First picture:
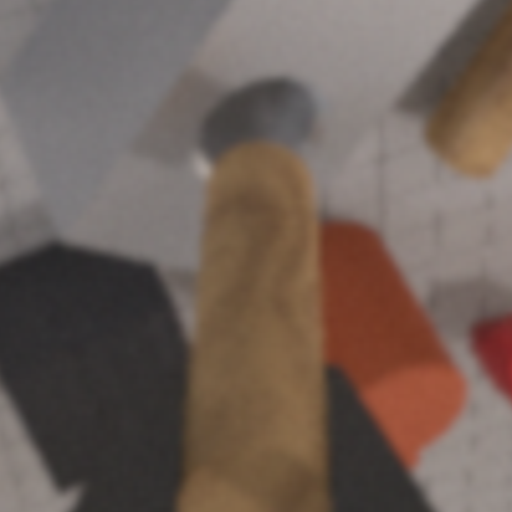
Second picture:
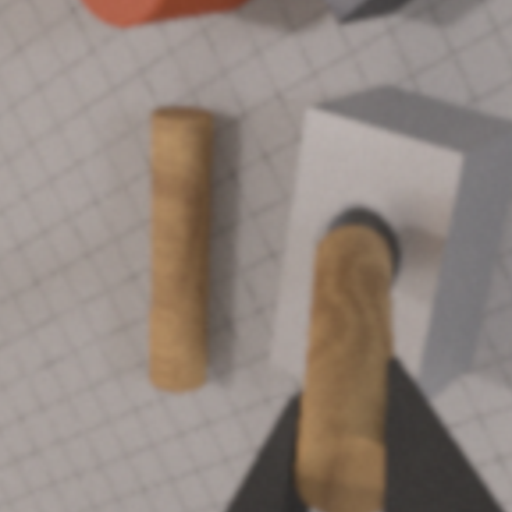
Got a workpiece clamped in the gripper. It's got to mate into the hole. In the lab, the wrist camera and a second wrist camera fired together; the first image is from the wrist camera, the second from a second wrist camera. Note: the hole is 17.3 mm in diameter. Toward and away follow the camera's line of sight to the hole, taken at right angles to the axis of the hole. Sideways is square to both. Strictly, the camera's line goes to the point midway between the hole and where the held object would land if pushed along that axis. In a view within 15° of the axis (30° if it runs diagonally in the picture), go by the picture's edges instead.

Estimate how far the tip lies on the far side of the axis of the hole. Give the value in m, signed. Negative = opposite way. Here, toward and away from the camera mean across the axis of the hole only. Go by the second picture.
-0.0043
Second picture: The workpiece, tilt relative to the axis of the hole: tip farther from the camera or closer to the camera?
Farther
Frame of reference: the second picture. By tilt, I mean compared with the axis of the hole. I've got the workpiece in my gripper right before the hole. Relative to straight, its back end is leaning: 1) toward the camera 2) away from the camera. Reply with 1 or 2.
1
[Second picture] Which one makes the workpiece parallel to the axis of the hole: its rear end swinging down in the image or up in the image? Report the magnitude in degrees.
Up, 22 deg
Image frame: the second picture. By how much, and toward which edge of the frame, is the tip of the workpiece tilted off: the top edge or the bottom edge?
22° toward the top edge
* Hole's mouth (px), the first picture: x=261, y=133
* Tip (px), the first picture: x=259, y=192
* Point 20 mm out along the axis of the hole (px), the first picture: x=319, y=236
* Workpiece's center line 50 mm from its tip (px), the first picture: x=256, y=400
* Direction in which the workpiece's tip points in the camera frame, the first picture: [0.01, -0.49, 0.87]
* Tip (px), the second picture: x=351, y=260
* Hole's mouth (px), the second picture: x=358, y=251
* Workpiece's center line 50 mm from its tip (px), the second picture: x=349, y=404
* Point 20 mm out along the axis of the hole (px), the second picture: x=307, y=279
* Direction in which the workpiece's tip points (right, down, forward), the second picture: [0.01, -0.49, 0.87]
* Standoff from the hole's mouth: 0.0104 m
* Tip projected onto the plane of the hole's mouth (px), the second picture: x=377, y=246
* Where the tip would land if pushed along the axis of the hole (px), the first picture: x=231, y=139
